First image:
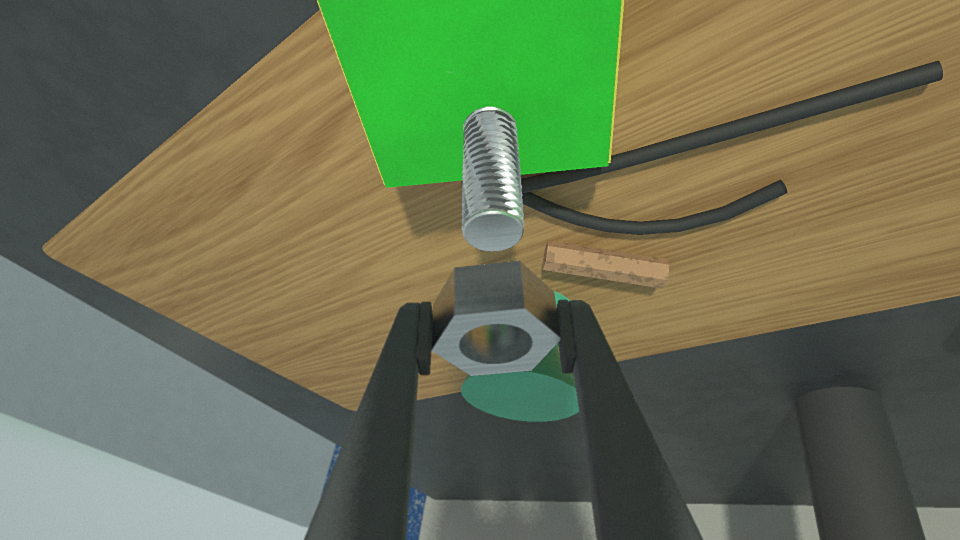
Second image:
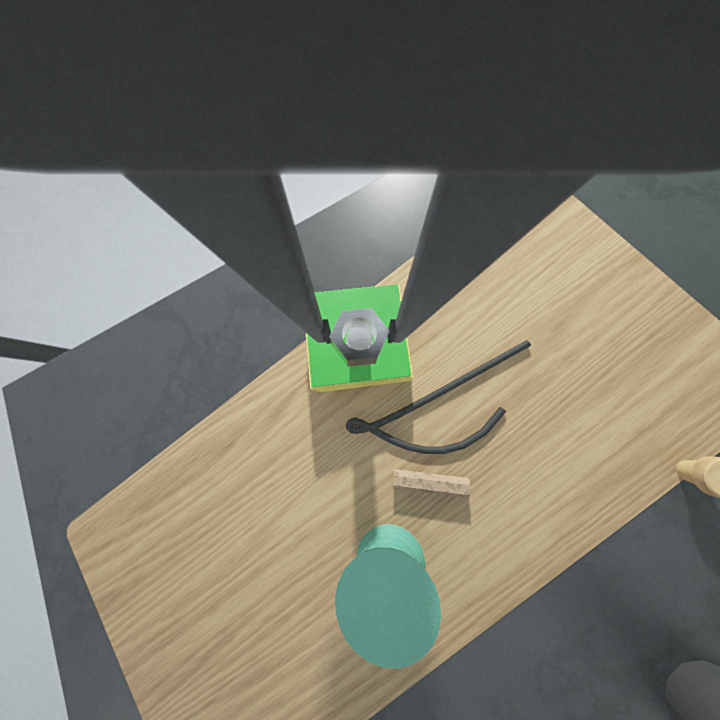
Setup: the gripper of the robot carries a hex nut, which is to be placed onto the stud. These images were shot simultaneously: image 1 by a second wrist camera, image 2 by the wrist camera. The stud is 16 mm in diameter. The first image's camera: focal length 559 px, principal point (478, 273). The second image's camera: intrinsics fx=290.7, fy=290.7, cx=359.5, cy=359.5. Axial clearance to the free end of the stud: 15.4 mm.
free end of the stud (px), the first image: (493, 233)
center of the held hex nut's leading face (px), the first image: (493, 297)
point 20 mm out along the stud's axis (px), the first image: (495, 299)
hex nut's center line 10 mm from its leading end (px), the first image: (495, 331)
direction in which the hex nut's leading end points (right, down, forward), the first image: [-0.03, -0.77, 0.64]
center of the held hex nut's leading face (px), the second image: (358, 342)
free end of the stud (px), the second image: (359, 338)
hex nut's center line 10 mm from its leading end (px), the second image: (359, 335)
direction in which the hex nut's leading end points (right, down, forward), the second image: [-0.02, 0.25, 0.97]
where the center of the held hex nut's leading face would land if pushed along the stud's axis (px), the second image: (358, 348)
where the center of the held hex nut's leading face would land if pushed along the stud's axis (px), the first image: (491, 247)

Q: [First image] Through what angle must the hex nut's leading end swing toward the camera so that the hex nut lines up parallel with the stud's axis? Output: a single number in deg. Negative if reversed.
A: 4

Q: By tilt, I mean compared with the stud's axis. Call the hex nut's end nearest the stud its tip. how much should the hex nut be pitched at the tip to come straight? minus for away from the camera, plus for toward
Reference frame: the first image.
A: +4°

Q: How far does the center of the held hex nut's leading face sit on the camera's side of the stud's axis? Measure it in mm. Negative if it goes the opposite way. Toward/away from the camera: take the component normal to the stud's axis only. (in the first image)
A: -5.8

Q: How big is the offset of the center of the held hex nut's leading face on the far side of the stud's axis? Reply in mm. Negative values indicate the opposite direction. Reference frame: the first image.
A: 5.8

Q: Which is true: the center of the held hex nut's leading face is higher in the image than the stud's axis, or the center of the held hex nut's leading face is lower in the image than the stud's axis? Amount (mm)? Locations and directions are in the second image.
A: lower, 5.9 mm

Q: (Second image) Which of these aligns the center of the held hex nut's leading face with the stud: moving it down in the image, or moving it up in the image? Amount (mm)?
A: up, 5.9 mm

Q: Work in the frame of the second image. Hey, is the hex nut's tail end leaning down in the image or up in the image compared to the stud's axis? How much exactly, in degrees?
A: up, 4 degrees

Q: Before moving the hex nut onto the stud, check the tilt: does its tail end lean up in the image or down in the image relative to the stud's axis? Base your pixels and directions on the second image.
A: up
